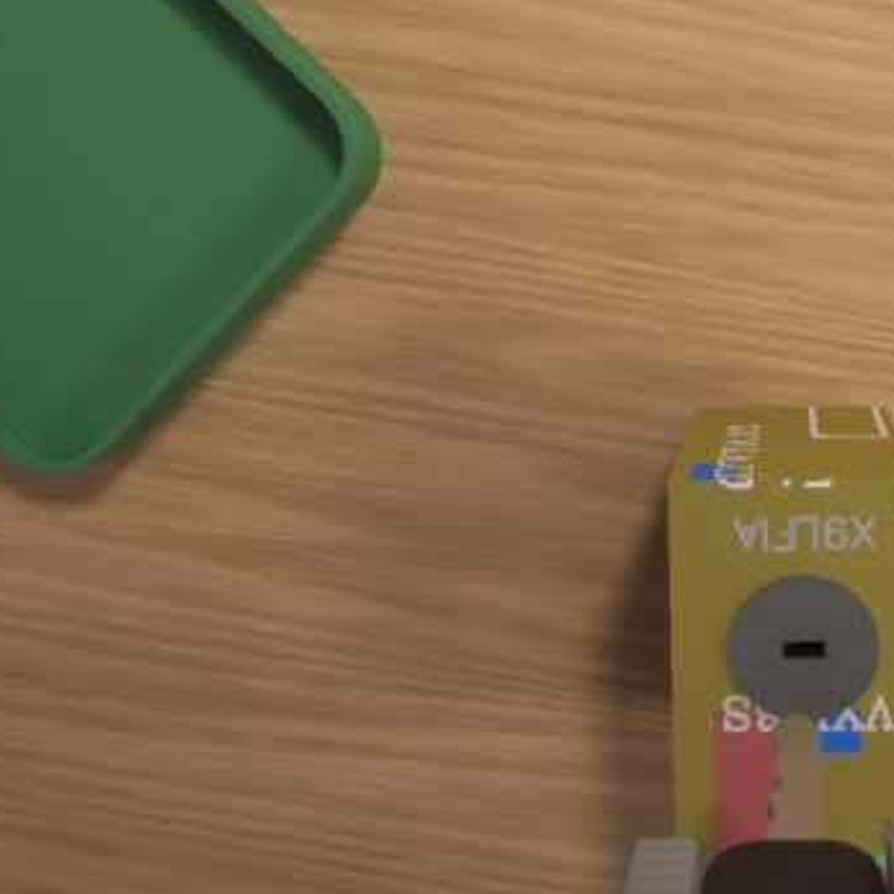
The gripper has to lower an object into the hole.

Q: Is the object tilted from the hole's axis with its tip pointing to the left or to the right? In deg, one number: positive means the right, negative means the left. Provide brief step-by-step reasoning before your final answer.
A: Tip at [795, 722]
30 mm back along its center line: [793, 863]
If it were straight, that would be at [796, 860]
The difference has a component of 2.8 px to the left
At about 8.23 px/mm, that's 2.8 / 8.23 = 0.3 mm
Its tail end leans asin(0.3 / 30) = 1° that way, so its tip points to the right
Answer: 1
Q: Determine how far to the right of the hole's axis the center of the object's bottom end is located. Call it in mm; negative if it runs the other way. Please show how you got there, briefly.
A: Tip at [795, 722], hole at [804, 650]
Gap along the axis ≈ 32.4 mm
Pushed straight in, it lands at [794, 625]
Its miss has a component of 9.9 px to the left
Scale that way ≈ 5.33 px/mm
Offset = 9.9 / 5.33 = 1.9 mm
Answer: -1.9
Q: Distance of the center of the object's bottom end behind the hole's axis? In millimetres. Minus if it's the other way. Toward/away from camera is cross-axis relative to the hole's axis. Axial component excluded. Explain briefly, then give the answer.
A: Tip at [795, 722], hole at [804, 650]
Gap along the axis ≈ 32.4 mm
Pushed straight in, it lands at [794, 625]
Its miss has a component of 25.1 px toward the viewer
Scale that way ≈ 5.12 px/mm
Offset = 25.1 / 5.12 = 4.9 mm
Answer: -4.9
